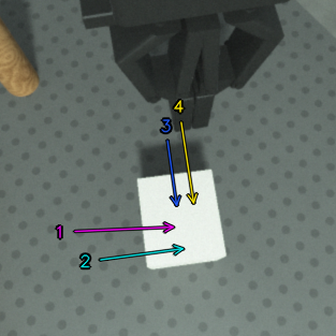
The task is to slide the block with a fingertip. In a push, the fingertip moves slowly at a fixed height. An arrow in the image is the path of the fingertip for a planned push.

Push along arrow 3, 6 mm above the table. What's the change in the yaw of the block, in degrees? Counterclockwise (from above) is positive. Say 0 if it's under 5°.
0
